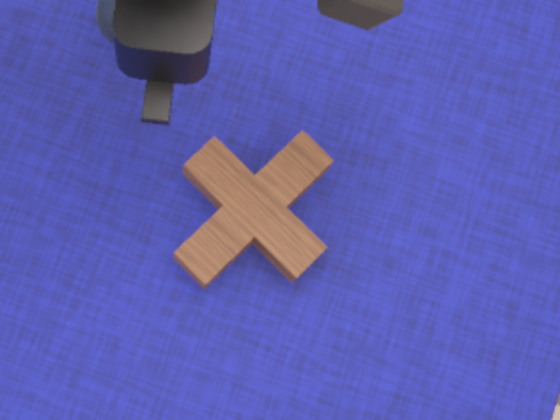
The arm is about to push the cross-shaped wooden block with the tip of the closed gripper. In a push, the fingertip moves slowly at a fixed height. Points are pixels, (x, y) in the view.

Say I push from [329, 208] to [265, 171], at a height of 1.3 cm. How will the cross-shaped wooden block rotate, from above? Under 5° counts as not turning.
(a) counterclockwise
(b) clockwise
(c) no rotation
a
